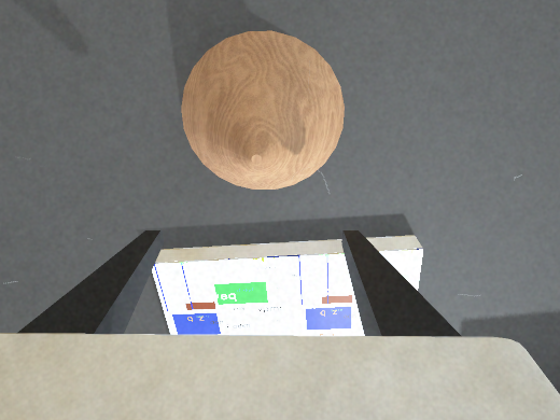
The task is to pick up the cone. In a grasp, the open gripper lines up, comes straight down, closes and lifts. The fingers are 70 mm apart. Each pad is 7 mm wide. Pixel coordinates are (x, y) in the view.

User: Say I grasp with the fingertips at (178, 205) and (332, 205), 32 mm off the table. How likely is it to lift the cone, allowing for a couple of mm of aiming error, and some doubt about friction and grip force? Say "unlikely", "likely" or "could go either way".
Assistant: unlikely
